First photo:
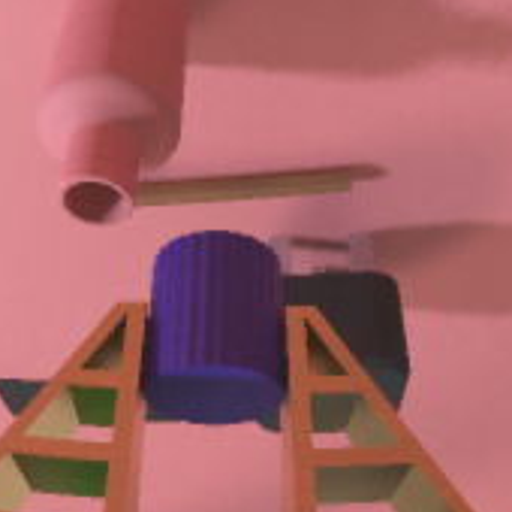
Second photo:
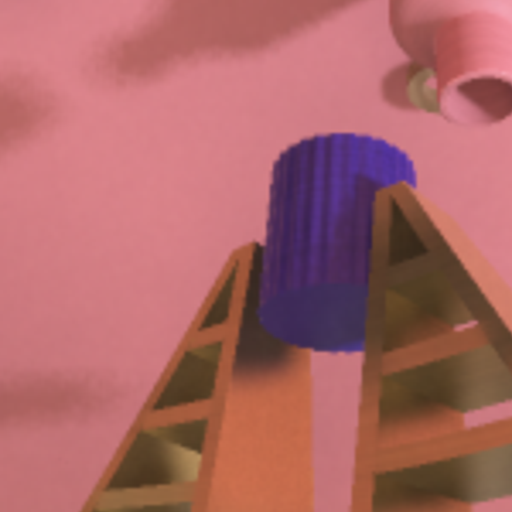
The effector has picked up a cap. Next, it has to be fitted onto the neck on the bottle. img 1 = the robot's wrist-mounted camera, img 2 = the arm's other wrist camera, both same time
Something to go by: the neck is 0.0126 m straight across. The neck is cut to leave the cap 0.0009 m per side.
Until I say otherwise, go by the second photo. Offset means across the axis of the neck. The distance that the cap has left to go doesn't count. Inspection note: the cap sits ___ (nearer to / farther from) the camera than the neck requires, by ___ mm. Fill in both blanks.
Farther from, 6 mm

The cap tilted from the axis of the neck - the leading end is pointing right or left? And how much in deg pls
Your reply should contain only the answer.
0.0°

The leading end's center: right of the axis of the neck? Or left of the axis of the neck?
left
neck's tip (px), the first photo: (94, 203)
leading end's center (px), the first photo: (217, 268)
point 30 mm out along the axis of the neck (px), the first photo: (67, 371)
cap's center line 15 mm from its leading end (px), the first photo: (214, 352)
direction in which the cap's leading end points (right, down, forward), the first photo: [0.04, -0.65, 0.76]
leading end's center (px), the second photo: (344, 177)
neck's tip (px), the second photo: (482, 101)
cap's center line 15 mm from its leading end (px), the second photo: (341, 270)
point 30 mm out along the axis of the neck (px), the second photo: (502, 292)
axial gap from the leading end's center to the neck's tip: 8 mm
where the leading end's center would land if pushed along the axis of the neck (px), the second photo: (345, 134)
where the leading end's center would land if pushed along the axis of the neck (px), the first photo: (218, 230)

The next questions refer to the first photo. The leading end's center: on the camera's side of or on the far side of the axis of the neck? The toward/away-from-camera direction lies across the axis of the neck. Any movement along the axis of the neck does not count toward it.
far side

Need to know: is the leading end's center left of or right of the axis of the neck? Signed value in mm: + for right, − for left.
20

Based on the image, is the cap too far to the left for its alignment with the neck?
No
